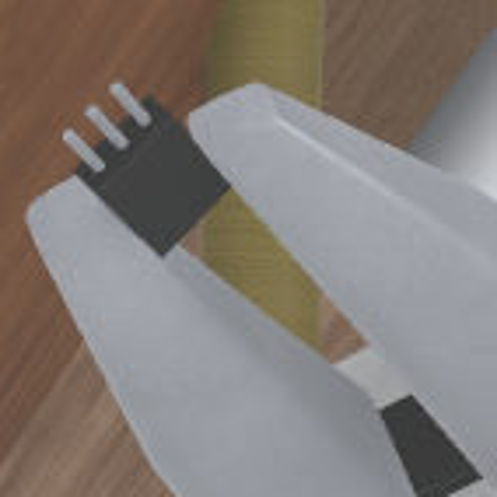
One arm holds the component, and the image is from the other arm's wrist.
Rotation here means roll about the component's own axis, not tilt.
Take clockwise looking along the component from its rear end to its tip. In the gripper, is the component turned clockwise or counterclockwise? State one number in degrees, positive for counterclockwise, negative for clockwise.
-21
